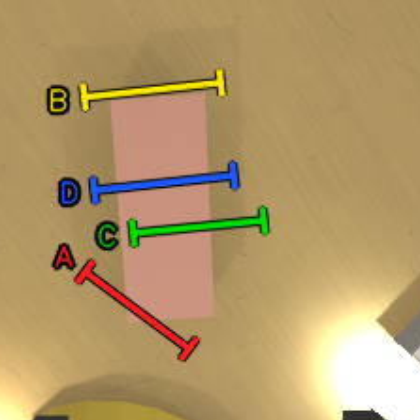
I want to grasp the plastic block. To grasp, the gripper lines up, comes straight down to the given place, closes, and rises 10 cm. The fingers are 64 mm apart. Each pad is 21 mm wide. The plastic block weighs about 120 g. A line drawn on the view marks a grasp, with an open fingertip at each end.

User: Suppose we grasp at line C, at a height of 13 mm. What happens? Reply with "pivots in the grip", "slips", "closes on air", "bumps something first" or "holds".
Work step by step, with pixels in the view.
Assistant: Open fingertips: (133, 233) and (263, 220)
Way in: a finger hits the plastic block at (133, 261).
Answer: bumps something first
